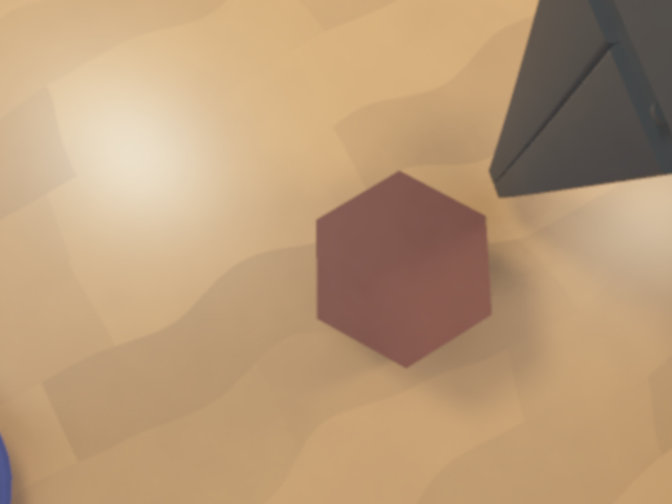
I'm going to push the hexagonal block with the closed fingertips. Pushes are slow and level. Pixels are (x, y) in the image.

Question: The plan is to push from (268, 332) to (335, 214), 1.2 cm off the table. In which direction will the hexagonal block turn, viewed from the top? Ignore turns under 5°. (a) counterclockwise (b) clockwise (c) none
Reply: b
